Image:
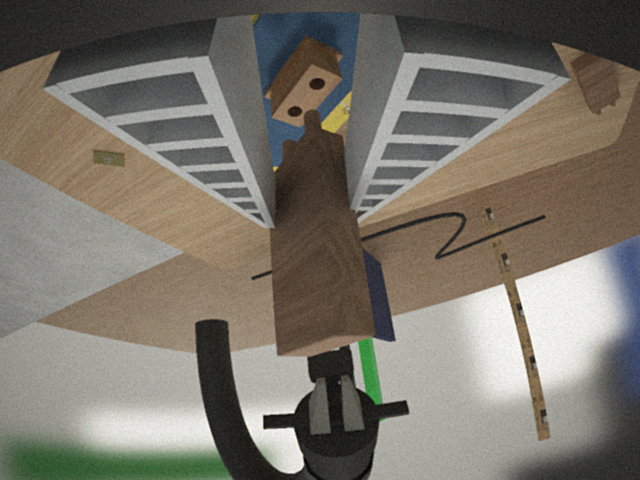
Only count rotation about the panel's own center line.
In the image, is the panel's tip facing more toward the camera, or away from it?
Away

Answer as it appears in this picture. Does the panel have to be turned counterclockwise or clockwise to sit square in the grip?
Counterclockwise
